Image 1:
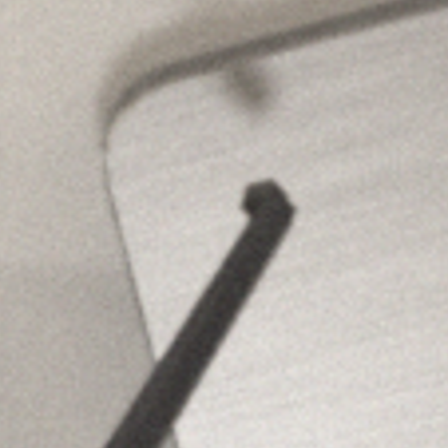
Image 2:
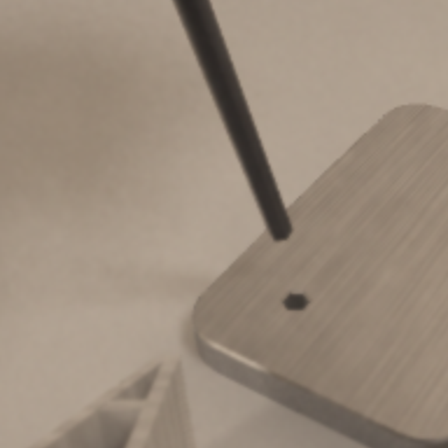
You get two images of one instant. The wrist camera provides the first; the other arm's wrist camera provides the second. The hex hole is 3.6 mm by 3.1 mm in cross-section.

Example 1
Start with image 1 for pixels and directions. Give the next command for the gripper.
Swing the held Allen key's back end 20° right, pivoting on its tip. Move the held Allen key 0.8 mm left and 2.4 mm away from the camera. Then slide it straight in.
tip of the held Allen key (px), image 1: (278, 211)
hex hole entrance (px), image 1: (264, 203)
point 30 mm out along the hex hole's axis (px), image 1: (303, 334)
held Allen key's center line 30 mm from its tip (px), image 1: (169, 388)
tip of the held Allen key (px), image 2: (281, 232)
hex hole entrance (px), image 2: (295, 299)
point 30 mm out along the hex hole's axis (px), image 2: (291, 109)
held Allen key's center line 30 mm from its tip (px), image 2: (219, 74)
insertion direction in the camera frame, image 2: [-0.02, 0.64, 0.77]
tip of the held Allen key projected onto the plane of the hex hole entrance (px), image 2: (283, 290)
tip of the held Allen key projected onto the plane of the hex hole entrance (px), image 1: (266, 173)

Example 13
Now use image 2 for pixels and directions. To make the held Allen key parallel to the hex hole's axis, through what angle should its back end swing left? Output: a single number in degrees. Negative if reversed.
-10

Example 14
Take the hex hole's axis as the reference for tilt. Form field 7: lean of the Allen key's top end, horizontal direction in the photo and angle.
Left, 10°
